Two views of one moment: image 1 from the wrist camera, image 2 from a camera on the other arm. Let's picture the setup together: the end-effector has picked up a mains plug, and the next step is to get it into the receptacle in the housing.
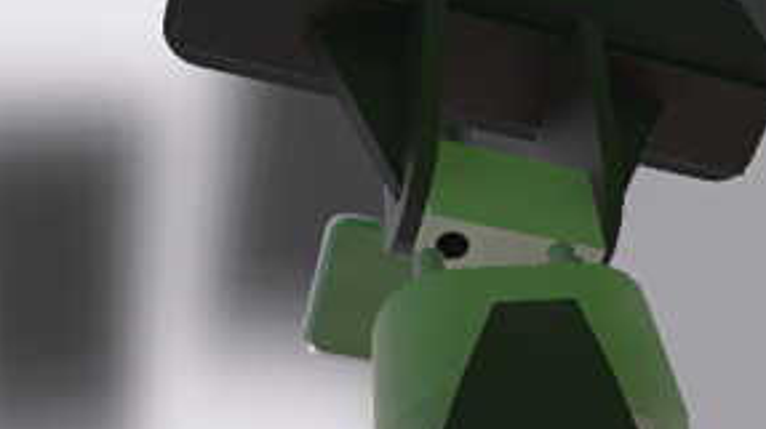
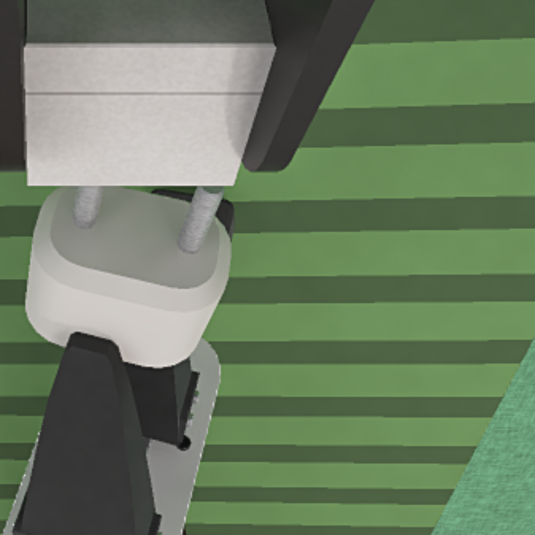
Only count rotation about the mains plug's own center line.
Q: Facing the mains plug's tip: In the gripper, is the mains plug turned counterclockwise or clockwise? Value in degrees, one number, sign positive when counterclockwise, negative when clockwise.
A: 6
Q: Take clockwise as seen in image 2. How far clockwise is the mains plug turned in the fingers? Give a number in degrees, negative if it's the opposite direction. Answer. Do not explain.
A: -6
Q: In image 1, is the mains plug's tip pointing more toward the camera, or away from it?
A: away
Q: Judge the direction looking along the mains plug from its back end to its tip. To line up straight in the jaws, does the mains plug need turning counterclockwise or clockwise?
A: counterclockwise
